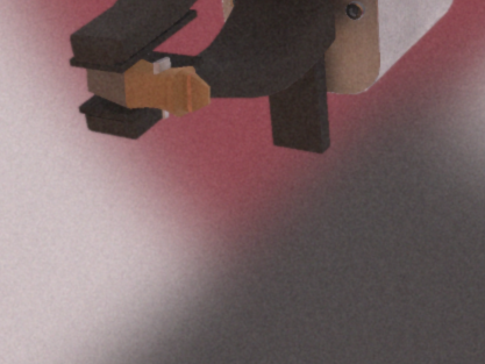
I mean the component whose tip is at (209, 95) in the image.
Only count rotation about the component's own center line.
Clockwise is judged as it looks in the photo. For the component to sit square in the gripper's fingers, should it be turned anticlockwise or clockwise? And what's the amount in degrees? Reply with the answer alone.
anticlockwise, 10 degrees
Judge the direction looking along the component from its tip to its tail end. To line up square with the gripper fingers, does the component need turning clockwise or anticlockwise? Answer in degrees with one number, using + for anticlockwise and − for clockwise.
10
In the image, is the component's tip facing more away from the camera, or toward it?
toward
